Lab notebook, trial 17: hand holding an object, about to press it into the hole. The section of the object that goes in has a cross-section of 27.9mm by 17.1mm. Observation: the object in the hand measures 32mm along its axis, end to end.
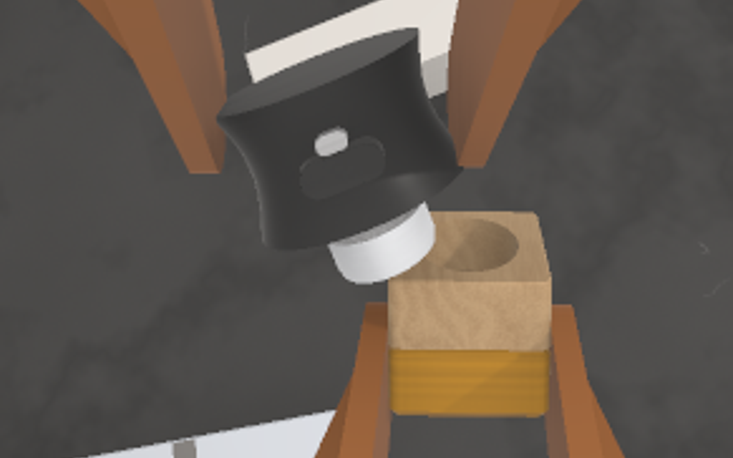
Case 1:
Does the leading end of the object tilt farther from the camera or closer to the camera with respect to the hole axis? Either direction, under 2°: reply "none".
none

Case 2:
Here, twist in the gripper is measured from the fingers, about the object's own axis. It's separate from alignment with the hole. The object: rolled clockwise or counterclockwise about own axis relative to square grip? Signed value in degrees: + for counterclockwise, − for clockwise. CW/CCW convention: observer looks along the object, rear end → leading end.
-1

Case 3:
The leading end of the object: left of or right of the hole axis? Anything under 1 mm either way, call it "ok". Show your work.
Leading end at [388, 251], hole at [468, 243]
Gap along the axis ≈ 3.1 mm
Pushed straight in, it lands at [388, 269]
Its miss has a component of 80.0 px left
Scale that way ≈ 5.83 px/mm
Offset = 80.0 / 5.83 = 13.7 mm
Final answer: Left

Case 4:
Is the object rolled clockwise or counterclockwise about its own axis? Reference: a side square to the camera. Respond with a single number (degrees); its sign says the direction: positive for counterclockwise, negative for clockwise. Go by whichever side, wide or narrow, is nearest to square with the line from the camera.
-4

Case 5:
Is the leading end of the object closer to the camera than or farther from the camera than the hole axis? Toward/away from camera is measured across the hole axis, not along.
Closer

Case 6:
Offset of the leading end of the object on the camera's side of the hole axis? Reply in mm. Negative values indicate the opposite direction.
13.0

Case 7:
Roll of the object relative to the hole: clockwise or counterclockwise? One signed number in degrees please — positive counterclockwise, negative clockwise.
6

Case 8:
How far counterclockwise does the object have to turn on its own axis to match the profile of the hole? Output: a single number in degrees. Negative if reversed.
-6

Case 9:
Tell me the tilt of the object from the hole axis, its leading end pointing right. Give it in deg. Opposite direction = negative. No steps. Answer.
21

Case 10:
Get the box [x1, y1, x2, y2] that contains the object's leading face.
[343, 223, 434, 283]

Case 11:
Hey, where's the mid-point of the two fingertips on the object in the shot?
[338, 126]

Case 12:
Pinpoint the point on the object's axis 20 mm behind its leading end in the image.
[343, 140]

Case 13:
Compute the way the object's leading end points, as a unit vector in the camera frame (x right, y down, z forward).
[0.36, 0.92, 0.15]

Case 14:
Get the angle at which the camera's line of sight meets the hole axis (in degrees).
71

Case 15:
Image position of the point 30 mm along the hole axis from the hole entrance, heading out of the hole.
[470, 77]
